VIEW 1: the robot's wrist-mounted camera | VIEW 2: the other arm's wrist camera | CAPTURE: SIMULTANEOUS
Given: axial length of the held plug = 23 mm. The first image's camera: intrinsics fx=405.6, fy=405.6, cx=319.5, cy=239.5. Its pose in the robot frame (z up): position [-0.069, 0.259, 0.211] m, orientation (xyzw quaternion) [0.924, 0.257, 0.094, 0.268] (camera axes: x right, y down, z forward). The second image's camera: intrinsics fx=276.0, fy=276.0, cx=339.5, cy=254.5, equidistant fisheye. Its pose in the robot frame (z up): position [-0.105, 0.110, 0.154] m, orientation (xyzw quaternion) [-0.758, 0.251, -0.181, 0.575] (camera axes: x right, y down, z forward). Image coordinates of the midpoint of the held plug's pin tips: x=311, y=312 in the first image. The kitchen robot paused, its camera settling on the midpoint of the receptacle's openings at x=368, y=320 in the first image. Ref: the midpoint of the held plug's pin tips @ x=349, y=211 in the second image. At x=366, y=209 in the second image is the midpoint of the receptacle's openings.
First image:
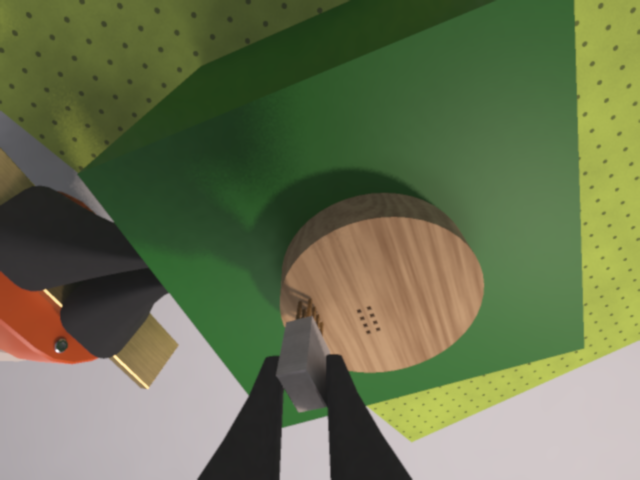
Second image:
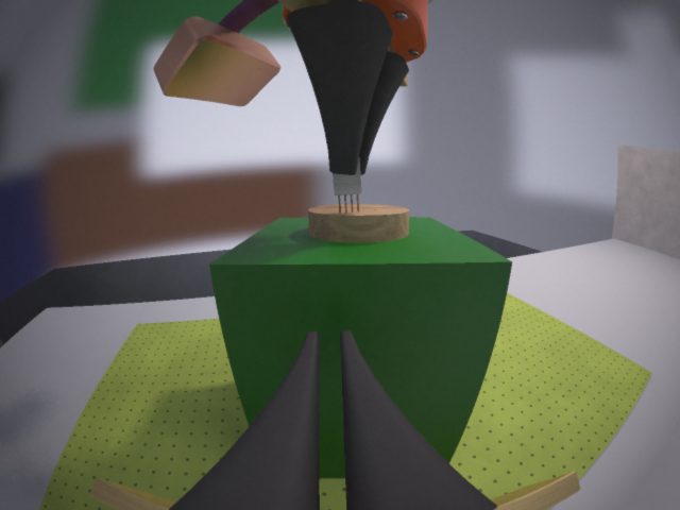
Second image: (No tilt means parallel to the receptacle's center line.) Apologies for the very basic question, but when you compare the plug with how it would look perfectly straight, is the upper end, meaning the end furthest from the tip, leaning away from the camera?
No
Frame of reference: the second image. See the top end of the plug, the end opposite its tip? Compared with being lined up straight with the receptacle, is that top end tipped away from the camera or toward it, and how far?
Toward the camera, 4.8 degrees.
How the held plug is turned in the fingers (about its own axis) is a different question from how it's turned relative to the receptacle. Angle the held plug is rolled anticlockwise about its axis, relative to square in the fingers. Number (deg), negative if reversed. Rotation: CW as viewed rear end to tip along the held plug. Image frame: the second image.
19.7
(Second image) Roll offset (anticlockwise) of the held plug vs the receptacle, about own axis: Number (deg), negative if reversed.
-0.5
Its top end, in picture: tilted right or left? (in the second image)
left
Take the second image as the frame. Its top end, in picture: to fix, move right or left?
right
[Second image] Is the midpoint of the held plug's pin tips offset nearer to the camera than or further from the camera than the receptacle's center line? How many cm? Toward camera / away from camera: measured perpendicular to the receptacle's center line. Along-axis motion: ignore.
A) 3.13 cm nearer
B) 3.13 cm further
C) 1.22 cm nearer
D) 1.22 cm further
C
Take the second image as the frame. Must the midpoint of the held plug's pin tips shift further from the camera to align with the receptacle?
yes
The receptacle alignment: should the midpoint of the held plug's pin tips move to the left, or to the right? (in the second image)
right
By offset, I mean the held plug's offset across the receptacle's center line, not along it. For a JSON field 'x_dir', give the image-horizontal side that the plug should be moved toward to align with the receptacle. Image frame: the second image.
right
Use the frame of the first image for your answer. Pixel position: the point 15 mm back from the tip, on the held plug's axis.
x=305, y=361
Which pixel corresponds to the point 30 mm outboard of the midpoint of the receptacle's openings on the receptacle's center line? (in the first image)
x=391, y=437
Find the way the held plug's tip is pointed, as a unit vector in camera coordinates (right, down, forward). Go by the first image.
[0.06, -0.52, 0.85]
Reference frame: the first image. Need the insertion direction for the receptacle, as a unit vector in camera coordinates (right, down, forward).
[-0.04, -0.54, 0.84]
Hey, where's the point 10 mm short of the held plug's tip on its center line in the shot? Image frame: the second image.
x=347, y=188
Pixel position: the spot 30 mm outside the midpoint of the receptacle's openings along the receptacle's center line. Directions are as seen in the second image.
x=366, y=145
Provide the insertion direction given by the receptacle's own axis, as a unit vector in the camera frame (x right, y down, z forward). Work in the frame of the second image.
[0.01, 0.96, 0.27]
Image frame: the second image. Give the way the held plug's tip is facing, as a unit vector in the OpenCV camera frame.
[0.07, 0.93, 0.35]
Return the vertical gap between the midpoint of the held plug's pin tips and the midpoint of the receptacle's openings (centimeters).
0.05
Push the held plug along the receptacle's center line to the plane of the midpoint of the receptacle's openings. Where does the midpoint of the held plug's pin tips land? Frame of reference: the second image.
x=349, y=212
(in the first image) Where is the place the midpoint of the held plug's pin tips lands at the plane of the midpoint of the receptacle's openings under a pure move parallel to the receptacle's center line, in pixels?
x=311, y=311
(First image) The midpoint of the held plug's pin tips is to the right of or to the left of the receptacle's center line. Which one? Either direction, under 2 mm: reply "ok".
left
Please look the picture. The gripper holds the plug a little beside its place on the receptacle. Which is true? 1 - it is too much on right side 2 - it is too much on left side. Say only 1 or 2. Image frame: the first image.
2
